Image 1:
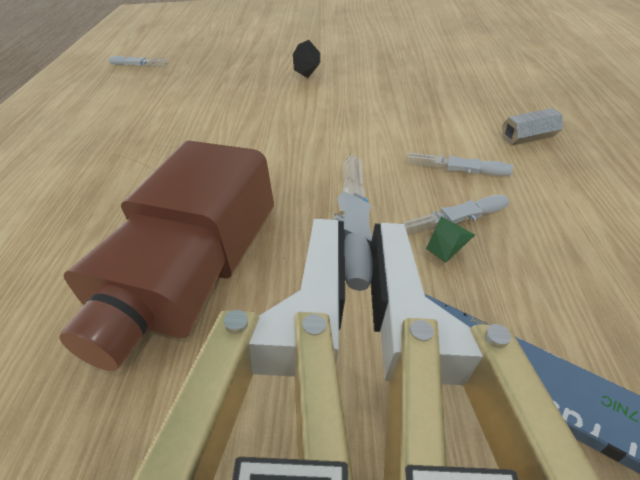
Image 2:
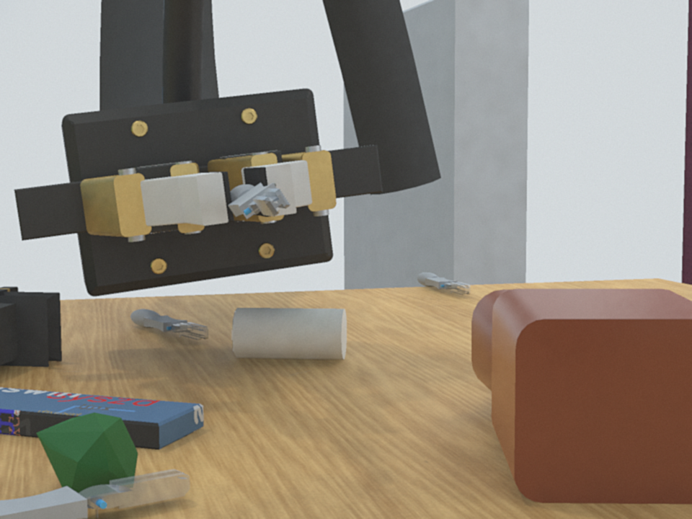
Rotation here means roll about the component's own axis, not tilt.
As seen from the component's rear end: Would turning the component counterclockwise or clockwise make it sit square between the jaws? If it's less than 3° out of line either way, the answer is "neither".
counterclockwise

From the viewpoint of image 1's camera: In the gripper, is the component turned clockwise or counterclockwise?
clockwise

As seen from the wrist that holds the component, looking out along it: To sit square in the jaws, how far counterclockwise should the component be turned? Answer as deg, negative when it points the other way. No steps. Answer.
27.0

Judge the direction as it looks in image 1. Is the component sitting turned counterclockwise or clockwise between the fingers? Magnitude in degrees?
27.0° clockwise
